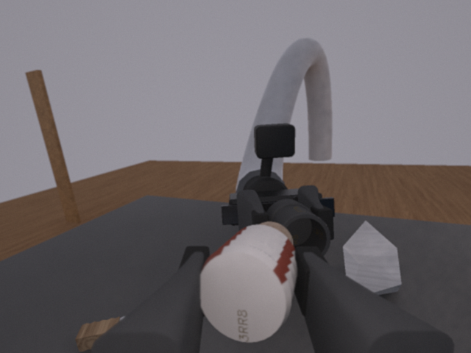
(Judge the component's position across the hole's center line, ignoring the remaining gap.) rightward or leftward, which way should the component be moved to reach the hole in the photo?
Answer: rightward
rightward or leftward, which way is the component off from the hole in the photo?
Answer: leftward
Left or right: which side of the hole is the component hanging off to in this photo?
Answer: left
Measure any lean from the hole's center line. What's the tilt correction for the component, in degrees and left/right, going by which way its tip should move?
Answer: 19° left
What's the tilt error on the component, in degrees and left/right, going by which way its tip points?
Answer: 19° right
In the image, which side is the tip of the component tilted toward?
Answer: Right
